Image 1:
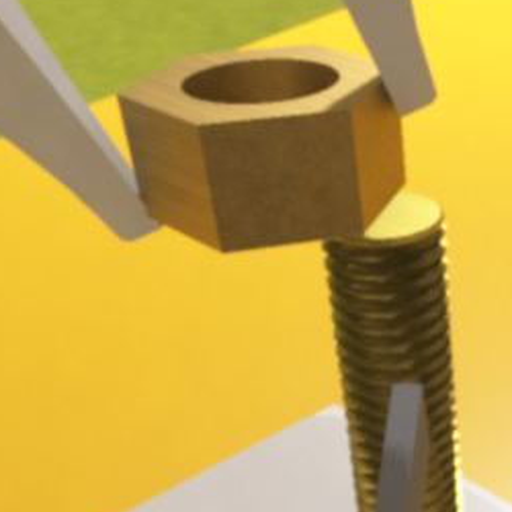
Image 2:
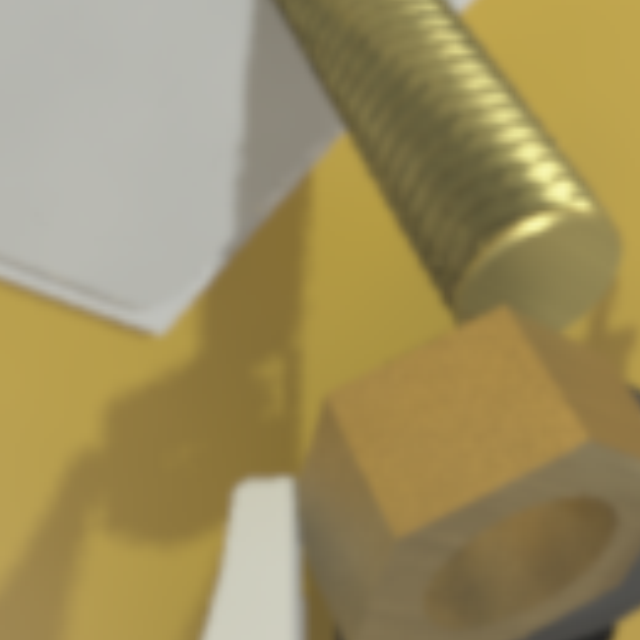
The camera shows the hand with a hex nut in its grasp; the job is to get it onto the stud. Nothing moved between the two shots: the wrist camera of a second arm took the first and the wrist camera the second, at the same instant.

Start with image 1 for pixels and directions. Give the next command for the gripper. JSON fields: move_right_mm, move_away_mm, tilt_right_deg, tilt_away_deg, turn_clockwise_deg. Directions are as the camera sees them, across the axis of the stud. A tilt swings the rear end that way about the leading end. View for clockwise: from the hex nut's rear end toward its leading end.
{"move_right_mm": 14.7, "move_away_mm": 8.1, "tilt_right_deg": 0, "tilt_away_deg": 0, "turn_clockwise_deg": 0}
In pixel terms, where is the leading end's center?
(279, 200)
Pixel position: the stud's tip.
(382, 214)
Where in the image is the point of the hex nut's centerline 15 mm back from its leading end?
(263, 95)
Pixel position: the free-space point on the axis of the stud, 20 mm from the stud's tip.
(370, 84)
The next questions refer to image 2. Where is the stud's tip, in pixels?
(543, 285)
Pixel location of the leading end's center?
(447, 434)
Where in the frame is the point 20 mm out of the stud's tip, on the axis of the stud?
(639, 429)
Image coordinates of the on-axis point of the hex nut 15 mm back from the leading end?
(512, 549)
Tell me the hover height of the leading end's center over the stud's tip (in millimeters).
6.8 mm
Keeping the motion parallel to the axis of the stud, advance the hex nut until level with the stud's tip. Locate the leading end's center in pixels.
(421, 385)
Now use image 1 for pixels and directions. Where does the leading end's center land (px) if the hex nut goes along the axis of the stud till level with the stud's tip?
(286, 244)
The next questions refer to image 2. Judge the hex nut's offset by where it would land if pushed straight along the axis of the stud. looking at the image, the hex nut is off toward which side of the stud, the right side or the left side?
the left side
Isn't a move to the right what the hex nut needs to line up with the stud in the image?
Yes
